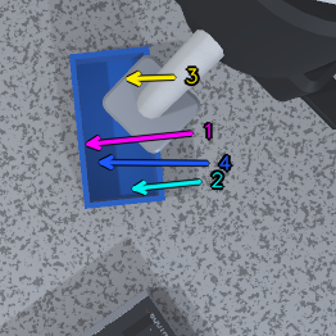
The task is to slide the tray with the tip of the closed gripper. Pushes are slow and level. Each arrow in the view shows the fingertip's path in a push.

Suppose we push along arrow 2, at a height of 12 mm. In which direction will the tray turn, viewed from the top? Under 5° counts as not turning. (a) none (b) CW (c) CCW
b
